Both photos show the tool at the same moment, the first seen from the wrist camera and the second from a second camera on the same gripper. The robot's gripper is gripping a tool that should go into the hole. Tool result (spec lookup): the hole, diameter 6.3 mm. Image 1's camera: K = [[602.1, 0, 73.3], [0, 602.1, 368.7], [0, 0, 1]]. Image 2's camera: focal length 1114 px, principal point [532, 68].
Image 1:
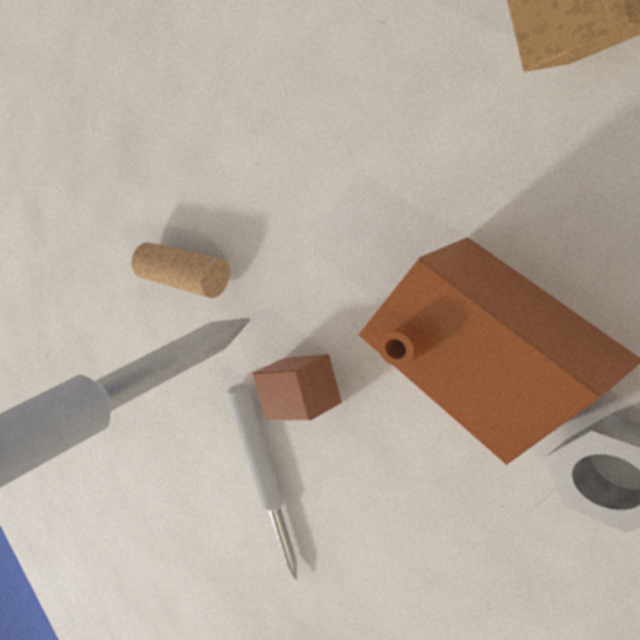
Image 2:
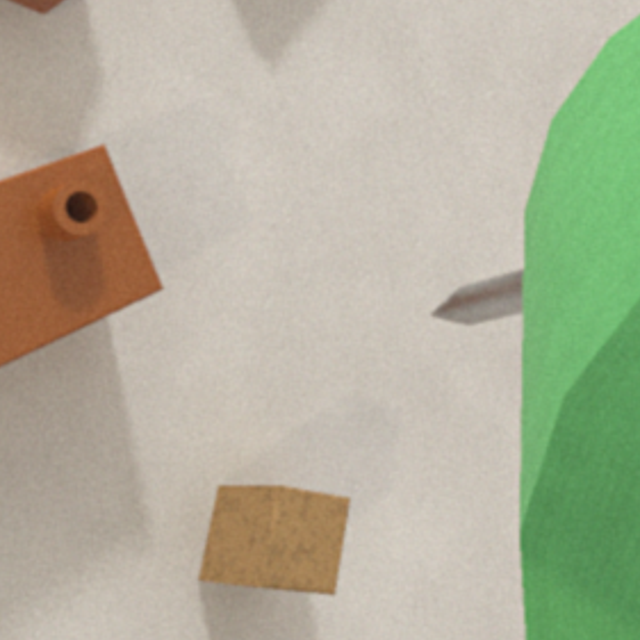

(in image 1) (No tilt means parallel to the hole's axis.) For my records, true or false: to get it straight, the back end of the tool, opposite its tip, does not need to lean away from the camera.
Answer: True
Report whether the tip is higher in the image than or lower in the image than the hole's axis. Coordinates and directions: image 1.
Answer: Higher
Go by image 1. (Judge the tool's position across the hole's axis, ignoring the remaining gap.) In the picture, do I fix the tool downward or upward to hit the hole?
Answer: Fix it downward in the picture.
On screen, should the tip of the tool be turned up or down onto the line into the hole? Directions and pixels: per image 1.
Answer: down
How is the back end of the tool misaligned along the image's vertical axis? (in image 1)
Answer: Tilted down
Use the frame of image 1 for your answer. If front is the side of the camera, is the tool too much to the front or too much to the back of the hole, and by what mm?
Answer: Too much to the front, 29 mm.
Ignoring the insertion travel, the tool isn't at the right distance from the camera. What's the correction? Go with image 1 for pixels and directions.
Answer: Move it farther from the camera.
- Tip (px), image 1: [248, 319]
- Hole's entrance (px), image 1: [395, 349]
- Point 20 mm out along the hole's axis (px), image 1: [355, 370]
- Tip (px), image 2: [433, 314]
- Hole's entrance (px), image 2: [81, 207]
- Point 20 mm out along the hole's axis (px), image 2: [128, 187]
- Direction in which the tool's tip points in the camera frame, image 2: [-0.64, 0.31, 0.70]
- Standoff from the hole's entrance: 77 mm
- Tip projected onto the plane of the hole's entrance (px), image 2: [185, 357]
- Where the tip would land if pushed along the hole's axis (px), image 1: [451, 236]
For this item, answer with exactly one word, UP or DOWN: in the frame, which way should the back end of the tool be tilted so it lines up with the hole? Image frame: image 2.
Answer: DOWN
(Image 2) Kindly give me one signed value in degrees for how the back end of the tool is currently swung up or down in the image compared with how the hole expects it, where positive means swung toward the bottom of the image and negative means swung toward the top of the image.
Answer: -3.4°
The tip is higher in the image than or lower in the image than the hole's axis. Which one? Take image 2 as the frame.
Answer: Lower
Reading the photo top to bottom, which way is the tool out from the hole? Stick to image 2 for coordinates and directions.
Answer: Toward the bottom
